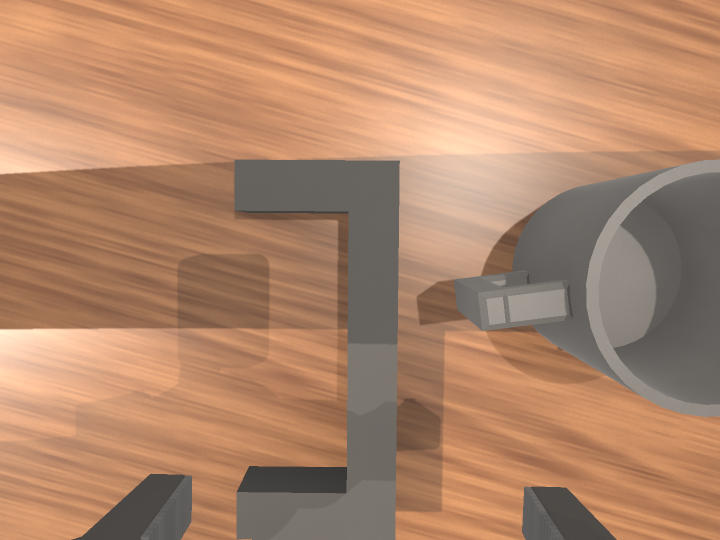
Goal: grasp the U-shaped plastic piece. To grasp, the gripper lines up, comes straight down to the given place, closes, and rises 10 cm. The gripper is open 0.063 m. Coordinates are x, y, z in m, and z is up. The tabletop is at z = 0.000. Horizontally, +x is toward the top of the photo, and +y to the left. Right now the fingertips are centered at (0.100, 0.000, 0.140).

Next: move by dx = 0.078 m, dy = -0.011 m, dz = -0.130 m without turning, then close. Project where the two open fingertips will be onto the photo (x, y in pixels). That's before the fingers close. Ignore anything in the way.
(310, 163) and (466, 168)

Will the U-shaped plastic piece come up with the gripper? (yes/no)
no
